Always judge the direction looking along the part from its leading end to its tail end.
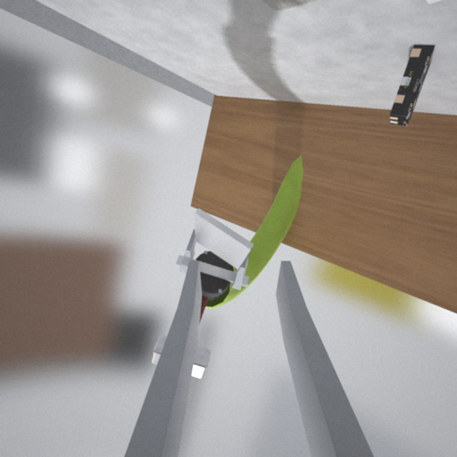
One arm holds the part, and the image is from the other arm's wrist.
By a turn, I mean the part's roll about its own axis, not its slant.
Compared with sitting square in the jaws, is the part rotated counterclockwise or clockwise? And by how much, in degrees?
17° clockwise
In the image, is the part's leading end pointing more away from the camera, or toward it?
toward
